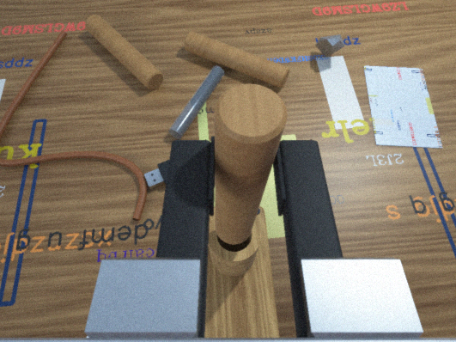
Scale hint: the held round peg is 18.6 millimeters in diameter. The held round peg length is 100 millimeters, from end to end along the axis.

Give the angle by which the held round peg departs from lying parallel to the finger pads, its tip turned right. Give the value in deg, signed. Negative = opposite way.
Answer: -2
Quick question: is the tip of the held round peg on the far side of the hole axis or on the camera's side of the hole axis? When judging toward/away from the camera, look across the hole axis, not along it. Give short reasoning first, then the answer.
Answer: Tip at [233, 226], hole at [234, 233]
Gap along the axis ≈ 9.9 mm
Pushed straight in, it lands at [233, 232]
Its miss has a component of 1.6 px away from the camera
Scale that way ≈ 1.84 px/mm
Offset = 1.6 / 1.84 = 0.9 mm
Answer: far side
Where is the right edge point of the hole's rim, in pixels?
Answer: [251, 235]
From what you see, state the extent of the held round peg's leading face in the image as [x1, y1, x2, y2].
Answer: [217, 211, 249, 242]
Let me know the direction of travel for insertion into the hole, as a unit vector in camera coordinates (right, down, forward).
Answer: [0.00, 0.46, 0.89]
